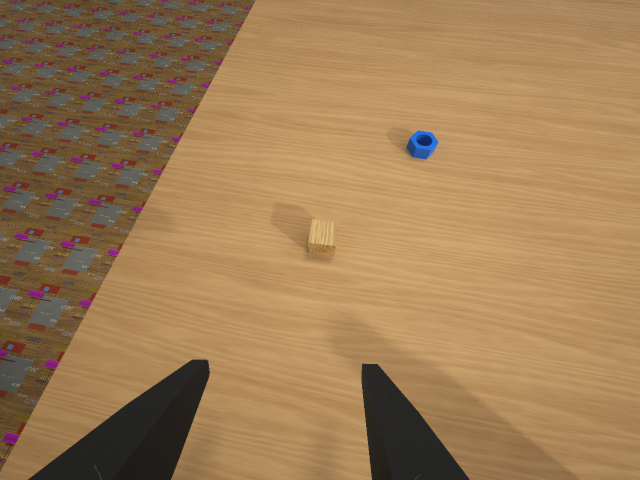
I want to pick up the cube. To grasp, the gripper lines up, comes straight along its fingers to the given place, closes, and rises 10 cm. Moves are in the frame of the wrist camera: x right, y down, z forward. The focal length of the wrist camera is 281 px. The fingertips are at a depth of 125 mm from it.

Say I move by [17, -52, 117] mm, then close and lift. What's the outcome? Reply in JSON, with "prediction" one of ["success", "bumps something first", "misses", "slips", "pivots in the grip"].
{"prediction": "success"}

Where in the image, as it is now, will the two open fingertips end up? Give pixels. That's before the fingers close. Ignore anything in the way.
[282, 244] and [361, 246]

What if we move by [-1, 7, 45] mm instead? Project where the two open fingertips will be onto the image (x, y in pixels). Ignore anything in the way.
[236, 345] and [348, 348]

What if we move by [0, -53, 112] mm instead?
[261, 244] and [341, 245]

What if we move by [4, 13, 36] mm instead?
[240, 360] and [359, 363]

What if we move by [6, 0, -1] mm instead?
[221, 367] and [375, 371]
